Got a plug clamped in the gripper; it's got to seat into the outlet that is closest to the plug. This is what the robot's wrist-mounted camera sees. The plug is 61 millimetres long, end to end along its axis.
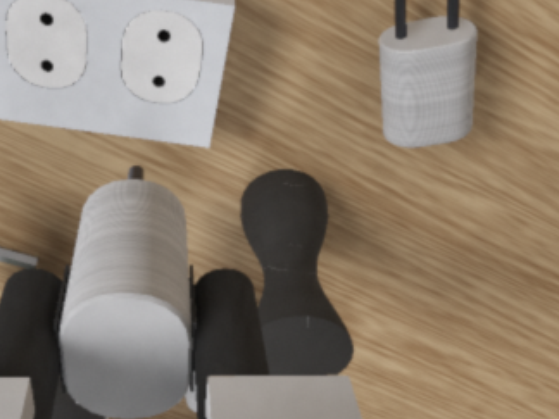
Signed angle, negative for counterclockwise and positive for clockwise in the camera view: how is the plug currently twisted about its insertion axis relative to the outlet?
-6°
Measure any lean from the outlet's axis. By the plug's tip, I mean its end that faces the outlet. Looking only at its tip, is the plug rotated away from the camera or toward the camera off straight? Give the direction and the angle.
Away from the camera, 7°
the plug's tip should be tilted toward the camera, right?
yes
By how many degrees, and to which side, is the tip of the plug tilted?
3° to the left
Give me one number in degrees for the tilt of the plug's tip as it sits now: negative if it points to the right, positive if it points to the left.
+3°
